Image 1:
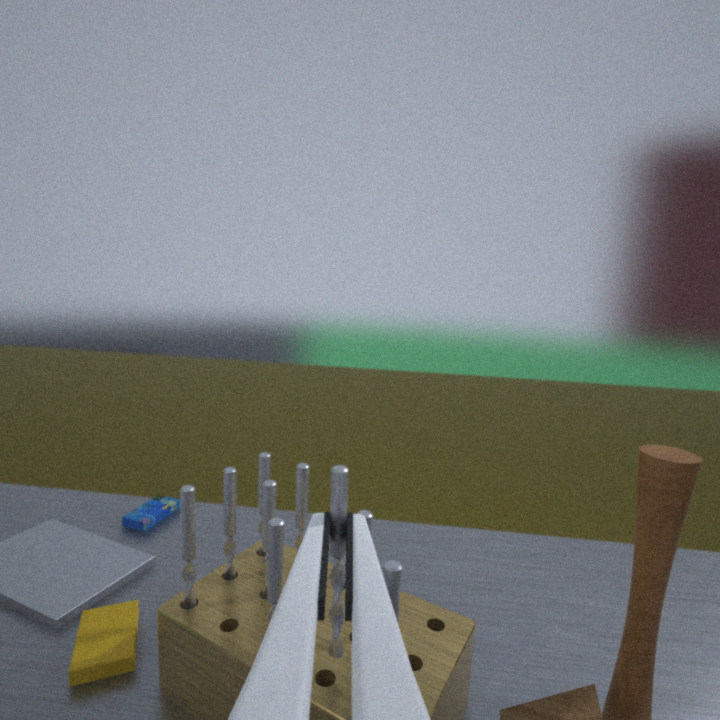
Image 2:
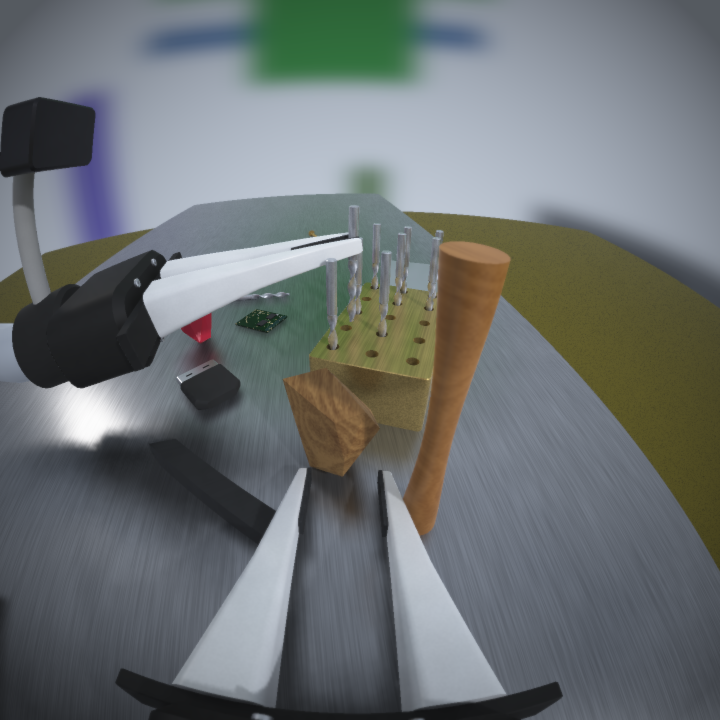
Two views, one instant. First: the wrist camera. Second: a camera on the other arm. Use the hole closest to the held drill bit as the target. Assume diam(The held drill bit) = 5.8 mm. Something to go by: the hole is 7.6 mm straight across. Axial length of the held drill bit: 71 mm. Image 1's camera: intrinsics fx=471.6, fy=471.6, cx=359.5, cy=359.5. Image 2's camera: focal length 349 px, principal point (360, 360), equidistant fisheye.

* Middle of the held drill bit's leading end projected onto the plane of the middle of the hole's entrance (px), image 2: (351, 329)

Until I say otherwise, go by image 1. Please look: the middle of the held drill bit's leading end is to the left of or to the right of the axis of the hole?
Right

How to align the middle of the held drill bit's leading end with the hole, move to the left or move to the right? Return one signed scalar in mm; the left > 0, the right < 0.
3.3
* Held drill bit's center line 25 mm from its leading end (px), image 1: (336, 592)
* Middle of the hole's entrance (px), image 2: (346, 327)
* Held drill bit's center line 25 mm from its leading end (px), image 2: (352, 282)
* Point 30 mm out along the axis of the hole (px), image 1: (328, 602)
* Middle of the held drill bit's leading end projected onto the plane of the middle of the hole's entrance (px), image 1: (334, 671)
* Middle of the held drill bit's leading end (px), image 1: (335, 654)
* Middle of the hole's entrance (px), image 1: (325, 678)

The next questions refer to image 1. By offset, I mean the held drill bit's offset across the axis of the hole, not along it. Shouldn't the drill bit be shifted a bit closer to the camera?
Yes

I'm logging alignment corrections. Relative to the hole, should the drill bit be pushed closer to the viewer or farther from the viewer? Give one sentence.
It should be pushed closer to the viewer.

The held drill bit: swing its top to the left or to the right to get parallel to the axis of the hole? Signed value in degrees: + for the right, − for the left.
1
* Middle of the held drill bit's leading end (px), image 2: (351, 320)

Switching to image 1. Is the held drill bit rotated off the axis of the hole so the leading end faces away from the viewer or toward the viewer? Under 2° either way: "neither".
neither
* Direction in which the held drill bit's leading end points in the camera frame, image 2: [-0.03, 0.83, 0.55]

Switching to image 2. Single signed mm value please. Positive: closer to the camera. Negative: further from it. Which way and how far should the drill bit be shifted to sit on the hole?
-2.6
